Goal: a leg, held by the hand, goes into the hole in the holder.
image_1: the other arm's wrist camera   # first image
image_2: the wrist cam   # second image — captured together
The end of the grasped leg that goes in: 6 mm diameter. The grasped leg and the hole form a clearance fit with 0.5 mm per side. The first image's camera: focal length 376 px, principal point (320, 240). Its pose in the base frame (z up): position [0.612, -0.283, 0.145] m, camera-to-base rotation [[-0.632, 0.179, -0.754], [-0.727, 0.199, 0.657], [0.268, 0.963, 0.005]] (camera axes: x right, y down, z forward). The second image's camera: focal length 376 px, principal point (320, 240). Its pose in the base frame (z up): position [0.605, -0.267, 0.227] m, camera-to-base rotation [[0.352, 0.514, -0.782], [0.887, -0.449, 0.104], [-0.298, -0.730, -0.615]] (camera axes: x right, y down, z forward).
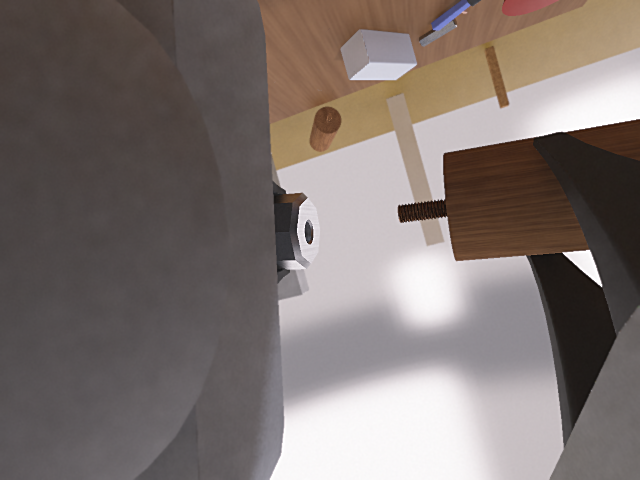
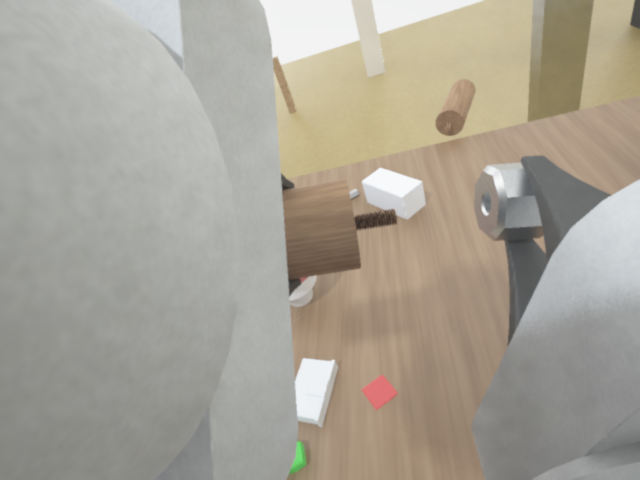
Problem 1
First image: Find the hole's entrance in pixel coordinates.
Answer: (309, 232)
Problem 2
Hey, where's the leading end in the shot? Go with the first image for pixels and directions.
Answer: (399, 213)
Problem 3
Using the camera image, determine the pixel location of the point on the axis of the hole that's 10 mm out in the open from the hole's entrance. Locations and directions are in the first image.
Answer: (338, 230)
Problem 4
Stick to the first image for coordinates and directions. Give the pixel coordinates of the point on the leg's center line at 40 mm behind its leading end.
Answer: (549, 194)
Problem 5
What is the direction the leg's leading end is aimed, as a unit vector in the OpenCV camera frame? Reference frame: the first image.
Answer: [-0.91, 0.10, 0.40]
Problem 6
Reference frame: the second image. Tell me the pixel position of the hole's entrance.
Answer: (486, 202)
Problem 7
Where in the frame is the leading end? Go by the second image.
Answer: (395, 216)
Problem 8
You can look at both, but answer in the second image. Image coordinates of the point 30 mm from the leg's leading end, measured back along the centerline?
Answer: (310, 231)
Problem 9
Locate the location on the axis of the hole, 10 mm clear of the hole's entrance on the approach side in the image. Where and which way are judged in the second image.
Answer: (455, 205)
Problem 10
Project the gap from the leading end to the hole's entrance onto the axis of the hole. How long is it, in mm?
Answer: 29.5 mm
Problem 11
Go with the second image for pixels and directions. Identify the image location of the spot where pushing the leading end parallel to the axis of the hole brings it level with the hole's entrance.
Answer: (481, 210)
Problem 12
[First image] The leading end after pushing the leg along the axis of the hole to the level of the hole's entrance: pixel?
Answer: (310, 219)
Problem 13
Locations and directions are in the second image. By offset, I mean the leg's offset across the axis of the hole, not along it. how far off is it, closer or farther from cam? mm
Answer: farther, 3.8 mm
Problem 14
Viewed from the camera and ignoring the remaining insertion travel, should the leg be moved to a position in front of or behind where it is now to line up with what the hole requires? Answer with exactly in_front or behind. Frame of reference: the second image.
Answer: in_front
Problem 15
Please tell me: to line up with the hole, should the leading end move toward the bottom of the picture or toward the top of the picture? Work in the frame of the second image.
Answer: up
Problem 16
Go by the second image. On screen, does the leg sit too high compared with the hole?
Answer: No
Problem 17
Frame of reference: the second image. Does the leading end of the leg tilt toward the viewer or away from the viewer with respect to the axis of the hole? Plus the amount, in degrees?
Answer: away, 1°
